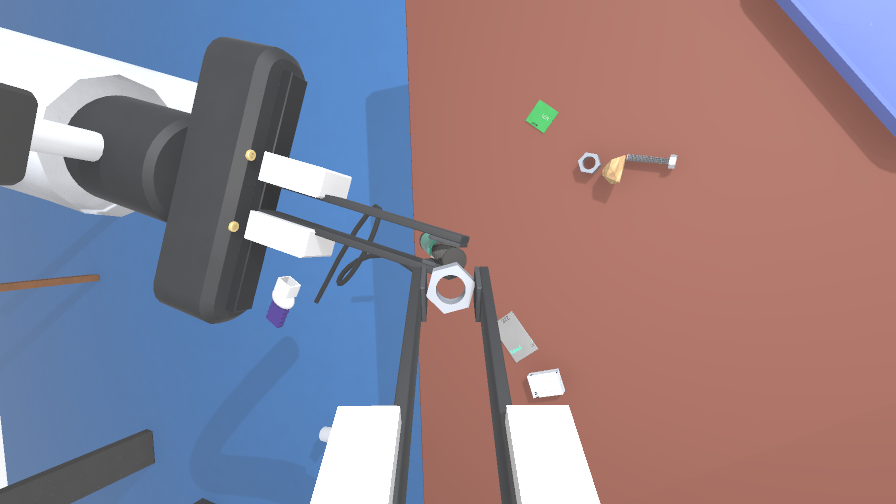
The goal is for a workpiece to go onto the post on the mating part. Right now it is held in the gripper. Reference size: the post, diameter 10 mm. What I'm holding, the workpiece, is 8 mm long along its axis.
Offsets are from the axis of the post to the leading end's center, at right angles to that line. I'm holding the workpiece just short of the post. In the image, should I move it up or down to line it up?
up

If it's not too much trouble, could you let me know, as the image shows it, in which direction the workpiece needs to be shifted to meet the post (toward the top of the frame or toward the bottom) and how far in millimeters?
Toward the top of the frame, 9.2 mm

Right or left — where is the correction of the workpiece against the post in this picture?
Right

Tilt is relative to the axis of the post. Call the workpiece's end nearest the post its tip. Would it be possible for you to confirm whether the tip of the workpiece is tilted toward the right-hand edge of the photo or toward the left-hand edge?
It is tilted toward the right-hand edge.
